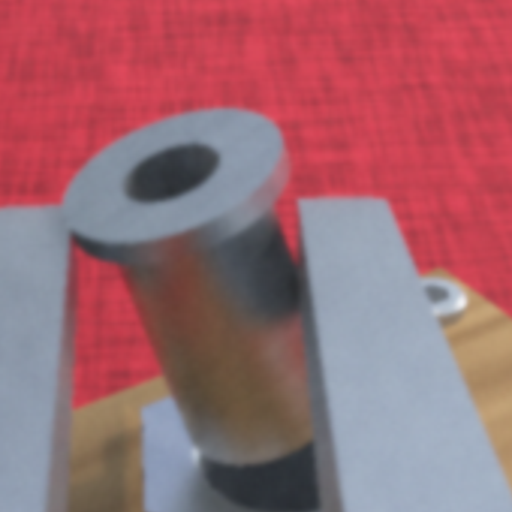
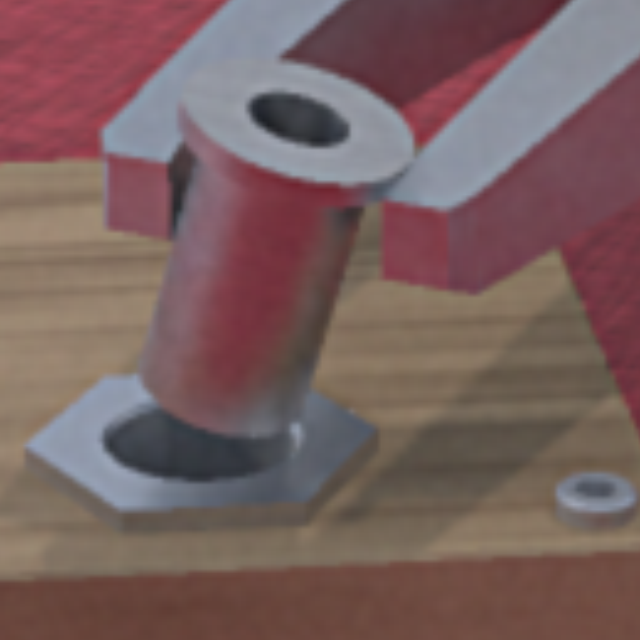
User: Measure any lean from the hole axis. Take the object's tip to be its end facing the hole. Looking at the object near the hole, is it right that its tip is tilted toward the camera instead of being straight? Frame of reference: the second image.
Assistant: No
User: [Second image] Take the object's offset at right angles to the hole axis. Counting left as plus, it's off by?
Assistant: -2 mm
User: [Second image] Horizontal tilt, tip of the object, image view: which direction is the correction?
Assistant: Right
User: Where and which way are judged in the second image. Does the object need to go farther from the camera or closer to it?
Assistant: Farther from the camera, by 1 mm.
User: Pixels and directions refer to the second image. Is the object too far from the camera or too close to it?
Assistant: Too close to the camera, by 1 mm.
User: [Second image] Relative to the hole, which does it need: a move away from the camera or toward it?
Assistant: away
